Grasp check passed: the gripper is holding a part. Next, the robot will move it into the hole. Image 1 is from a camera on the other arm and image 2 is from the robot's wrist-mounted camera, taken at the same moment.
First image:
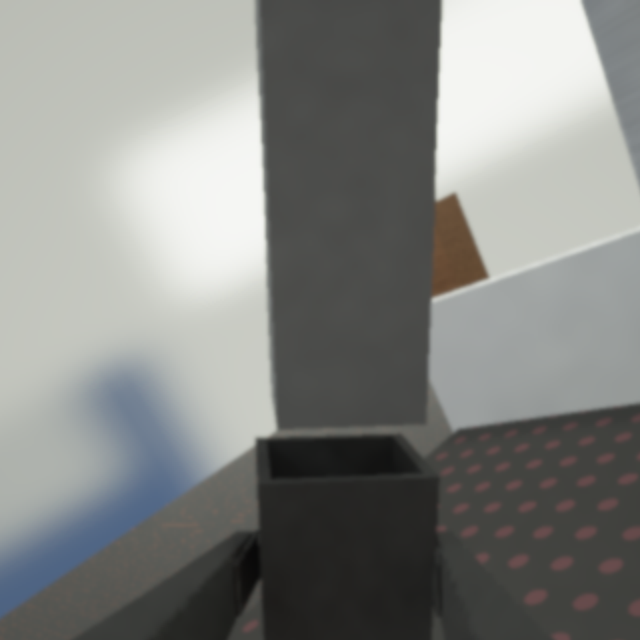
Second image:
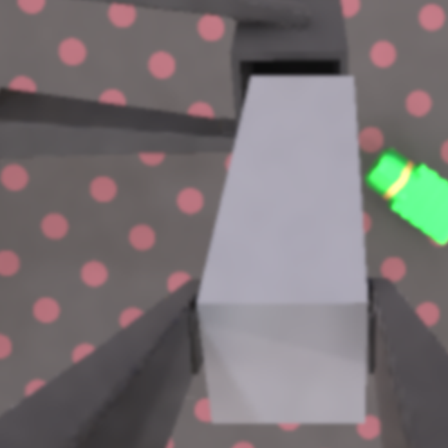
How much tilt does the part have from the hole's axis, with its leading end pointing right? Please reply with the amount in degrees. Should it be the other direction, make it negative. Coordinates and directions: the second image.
2
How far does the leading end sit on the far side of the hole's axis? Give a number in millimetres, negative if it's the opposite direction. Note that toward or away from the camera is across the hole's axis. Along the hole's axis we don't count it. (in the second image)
1.5
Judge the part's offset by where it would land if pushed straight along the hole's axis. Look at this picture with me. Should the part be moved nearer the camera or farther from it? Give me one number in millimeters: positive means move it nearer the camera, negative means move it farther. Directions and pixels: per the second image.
+1.5 mm
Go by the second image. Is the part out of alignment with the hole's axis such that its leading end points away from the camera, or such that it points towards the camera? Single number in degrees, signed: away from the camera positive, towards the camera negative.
1
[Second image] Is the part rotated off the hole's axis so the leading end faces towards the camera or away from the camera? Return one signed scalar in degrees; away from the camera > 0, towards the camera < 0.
1
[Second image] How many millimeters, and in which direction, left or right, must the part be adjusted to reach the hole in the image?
4.7 mm, left
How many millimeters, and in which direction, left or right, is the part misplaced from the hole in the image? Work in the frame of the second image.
4.7 mm, right
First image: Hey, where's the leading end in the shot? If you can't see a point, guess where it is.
(343, 408)
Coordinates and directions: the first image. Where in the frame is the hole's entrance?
(339, 455)
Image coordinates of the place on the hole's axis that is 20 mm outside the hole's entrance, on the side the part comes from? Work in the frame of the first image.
(339, 381)
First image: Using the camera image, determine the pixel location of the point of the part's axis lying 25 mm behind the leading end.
(342, 313)
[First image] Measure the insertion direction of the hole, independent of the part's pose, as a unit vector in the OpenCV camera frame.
[-0.02, 0.95, 0.31]
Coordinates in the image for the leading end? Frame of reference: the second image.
(303, 123)
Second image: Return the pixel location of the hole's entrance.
(291, 106)
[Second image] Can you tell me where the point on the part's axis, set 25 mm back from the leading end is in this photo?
(301, 154)
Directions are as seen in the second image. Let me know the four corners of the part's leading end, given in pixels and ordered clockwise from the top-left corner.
(251, 76), (353, 76), (352, 166), (257, 166)
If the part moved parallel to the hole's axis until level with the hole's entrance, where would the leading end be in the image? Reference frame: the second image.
(303, 109)
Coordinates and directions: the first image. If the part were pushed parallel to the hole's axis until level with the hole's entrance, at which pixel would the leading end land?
(342, 450)
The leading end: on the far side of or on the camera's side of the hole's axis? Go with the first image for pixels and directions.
Far side
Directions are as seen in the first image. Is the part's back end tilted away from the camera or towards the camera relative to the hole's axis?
Towards
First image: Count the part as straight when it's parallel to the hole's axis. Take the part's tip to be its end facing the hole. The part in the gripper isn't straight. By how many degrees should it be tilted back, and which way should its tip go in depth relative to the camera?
2°, tip toward the camera
